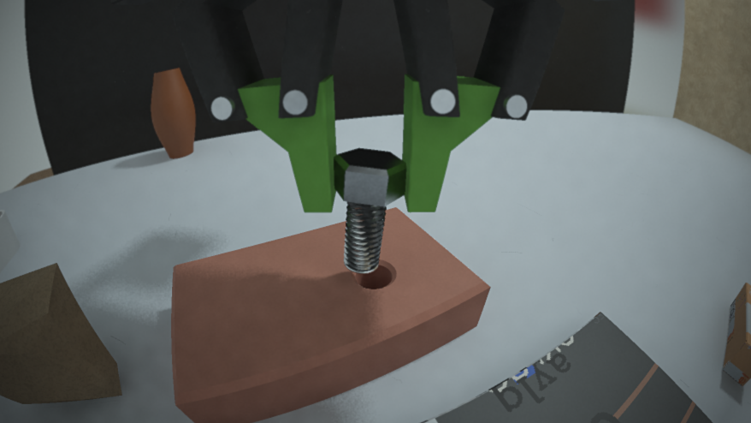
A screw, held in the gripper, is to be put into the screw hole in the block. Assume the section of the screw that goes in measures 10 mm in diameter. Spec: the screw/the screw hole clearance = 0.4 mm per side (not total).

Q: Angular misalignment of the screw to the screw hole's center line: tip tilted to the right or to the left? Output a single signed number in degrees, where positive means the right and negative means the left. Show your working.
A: Tip at [361, 263]
30 mm back along its center line: [371, 159]
If it were straight, that would be at [358, 160]
The difference has a component of 12.6 px to the right
At about 4.39 px/mm, that's 12.6 / 4.39 = 2.9 mm
Its back end leans asin(2.9 / 30) = 6° that way, so its tip points to the left
So: -6

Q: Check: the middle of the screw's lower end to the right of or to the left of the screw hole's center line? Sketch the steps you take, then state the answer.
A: Tip at [361, 263], screw hole at [373, 273]
Gap along the axis ≈ 5.7 mm
Pushed straight in, it lands at [361, 278]
Its miss has a component of 12.5 px to the left
Scale that way ≈ 3.46 px/mm
Offset = 12.5 / 3.46 = 3.6 mm
So: Left

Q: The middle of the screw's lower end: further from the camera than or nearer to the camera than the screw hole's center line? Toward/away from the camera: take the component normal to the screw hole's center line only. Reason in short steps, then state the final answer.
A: Tip at [361, 263], screw hole at [373, 273]
Gap along the axis ≈ 5.7 mm
Pushed straight in, it lands at [361, 278]
Its miss has a component of 4.9 px nearer to the camera
Scale that way ≈ 2.33 px/mm
Offset = 4.9 / 2.33 = 2.1 mm
So: Nearer

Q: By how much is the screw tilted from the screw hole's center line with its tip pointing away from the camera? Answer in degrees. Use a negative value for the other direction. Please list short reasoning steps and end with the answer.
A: Tip at [361, 263]
30 mm back along its center line: [371, 159]
If it were straight, that would be at [358, 160]
The difference has a component of 1.9 px further from the camera
At about 1.58 px/mm, that's 1.9 / 1.58 = 1.2 mm
Its back end leans asin(1.2 / 30) = 2° that way, so its tip points nearer to the camera
So: -2

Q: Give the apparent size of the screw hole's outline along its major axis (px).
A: 37 px

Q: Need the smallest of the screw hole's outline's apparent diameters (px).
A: 25 px

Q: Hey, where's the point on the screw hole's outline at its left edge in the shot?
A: [355, 273]

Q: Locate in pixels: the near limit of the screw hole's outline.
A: [374, 286]

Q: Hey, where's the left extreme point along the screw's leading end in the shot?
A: [343, 262]

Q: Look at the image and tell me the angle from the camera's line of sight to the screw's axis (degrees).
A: 52 deg

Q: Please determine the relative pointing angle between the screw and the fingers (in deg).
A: 6 deg

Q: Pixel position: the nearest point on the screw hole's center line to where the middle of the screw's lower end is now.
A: [374, 258]
